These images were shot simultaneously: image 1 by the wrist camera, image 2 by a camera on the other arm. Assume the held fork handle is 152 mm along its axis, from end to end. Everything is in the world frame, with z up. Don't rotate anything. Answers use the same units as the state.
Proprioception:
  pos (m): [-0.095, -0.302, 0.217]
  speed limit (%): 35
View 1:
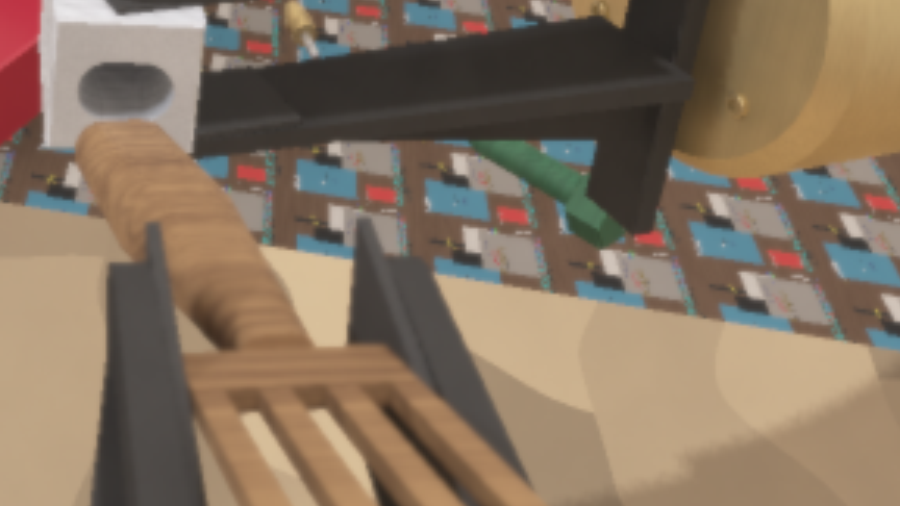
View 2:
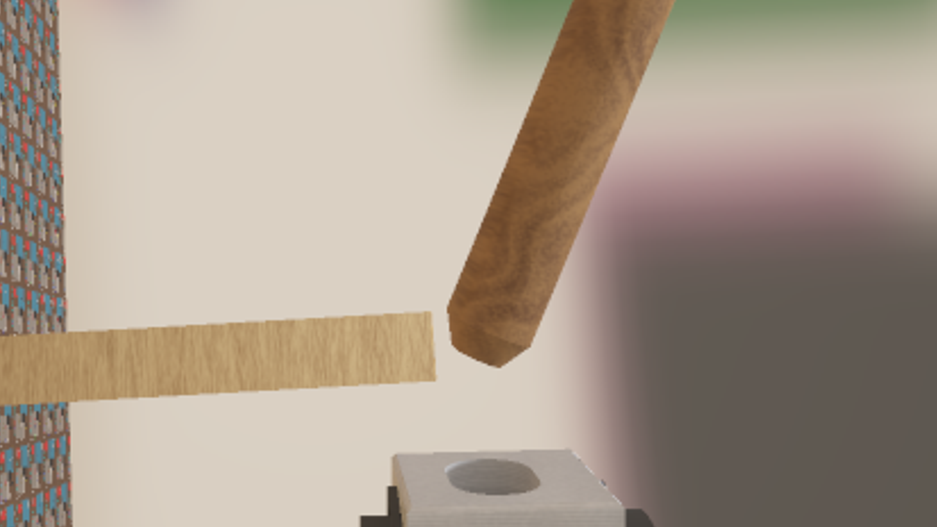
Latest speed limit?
35%

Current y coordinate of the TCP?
-0.302 m
